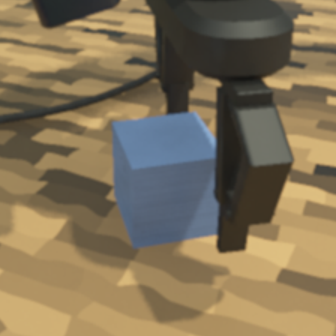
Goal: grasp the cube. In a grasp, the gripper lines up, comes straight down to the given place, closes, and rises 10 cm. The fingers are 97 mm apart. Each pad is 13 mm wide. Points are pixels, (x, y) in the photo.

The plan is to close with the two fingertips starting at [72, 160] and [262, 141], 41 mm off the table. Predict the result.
It's held firmly, and lifts cleanly.
